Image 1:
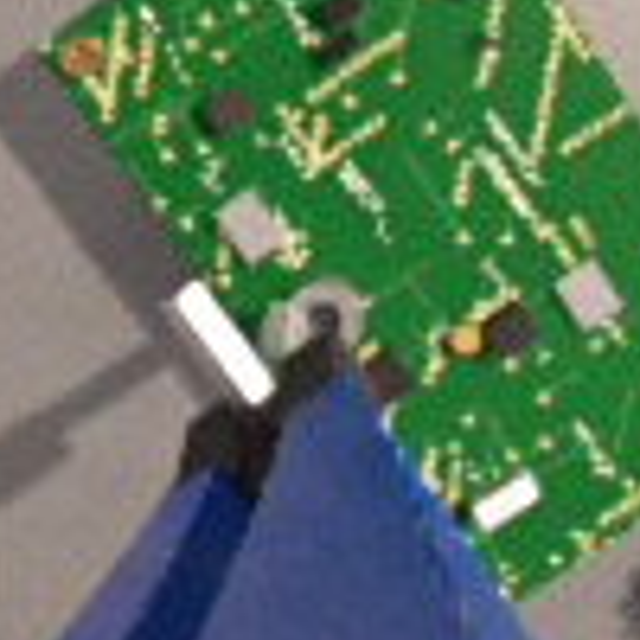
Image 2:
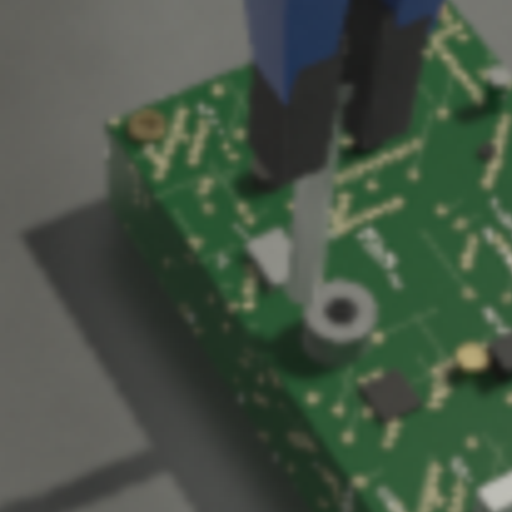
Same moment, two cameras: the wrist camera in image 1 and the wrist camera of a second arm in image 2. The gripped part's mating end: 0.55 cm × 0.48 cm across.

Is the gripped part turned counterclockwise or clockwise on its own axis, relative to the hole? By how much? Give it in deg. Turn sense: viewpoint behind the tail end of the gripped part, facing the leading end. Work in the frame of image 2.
Unclear from this view: somewhere between 25° clockwise and 16° counterclockwise. I'd look again from closer, or from another side.
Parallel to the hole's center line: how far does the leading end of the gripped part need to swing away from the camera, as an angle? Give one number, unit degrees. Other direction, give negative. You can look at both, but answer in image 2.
0
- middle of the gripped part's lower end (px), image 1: x=280, y=317
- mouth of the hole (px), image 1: x=323, y=320
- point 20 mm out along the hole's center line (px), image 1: x=325, y=354
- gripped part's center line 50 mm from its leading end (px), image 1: x=269, y=418
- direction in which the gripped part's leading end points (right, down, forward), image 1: [0.00, -0.29, 0.96]
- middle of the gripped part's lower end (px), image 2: x=302, y=293
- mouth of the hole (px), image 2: x=340, y=310
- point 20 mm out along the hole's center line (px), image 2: x=352, y=233
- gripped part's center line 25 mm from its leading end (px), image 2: x=313, y=194
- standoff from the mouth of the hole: 2 mm
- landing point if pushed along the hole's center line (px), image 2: x=301, y=301
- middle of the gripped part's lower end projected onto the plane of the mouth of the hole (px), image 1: x=280, y=313
